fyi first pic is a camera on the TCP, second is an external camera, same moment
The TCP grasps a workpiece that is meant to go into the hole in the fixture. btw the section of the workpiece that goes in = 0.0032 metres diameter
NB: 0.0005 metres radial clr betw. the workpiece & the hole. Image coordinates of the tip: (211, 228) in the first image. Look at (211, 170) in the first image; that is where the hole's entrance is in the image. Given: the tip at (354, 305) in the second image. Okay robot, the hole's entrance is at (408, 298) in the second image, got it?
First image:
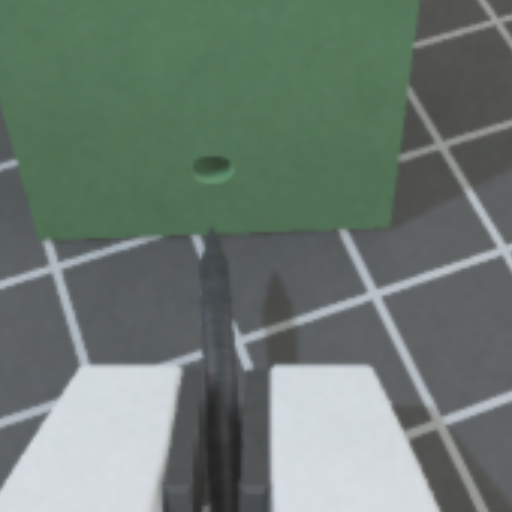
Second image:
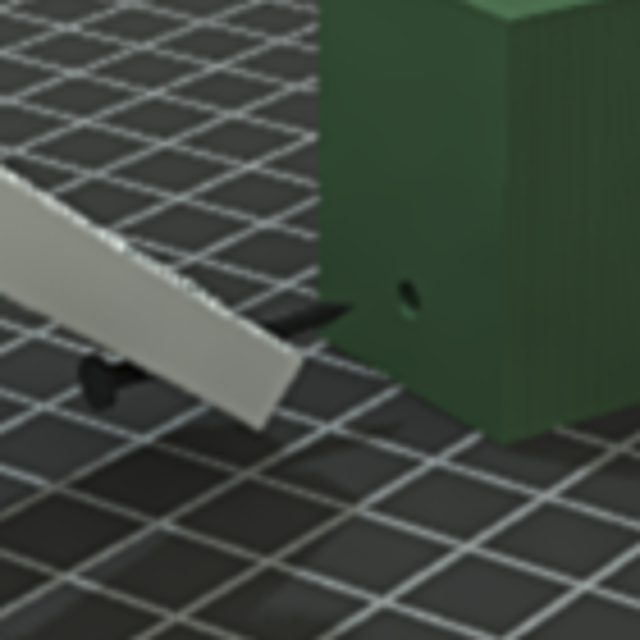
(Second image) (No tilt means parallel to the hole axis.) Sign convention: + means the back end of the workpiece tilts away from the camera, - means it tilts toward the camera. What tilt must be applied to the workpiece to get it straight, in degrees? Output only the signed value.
+2

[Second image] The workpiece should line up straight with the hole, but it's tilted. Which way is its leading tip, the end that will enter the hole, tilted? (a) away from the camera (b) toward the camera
a

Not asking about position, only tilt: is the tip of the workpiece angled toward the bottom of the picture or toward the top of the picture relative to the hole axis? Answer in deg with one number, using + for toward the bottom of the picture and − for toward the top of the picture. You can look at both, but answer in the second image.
-1

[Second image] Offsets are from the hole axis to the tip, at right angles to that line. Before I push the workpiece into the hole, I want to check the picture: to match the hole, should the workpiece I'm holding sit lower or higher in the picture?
lower

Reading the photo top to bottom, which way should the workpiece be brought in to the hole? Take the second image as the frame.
Toward the bottom
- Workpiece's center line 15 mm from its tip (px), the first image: (219, 361)
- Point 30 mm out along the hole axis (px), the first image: (214, 432)
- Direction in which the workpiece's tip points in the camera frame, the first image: [-0.08, -0.76, 0.64]
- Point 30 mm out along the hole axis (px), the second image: (207, 354)
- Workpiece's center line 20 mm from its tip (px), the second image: (222, 344)
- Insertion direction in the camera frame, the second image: [0.80, -0.17, 0.58]
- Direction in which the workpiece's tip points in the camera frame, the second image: [0.77, -0.18, 0.61]
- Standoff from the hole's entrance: 8.4 mm
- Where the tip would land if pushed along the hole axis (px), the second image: (408, 290)
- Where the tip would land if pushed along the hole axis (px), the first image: (211, 163)

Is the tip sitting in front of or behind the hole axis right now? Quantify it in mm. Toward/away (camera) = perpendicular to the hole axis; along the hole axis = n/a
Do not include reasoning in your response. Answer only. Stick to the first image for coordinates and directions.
In front, 1.2 mm

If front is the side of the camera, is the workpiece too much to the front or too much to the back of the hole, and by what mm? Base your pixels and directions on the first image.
Too much to the front, 1.2 mm.
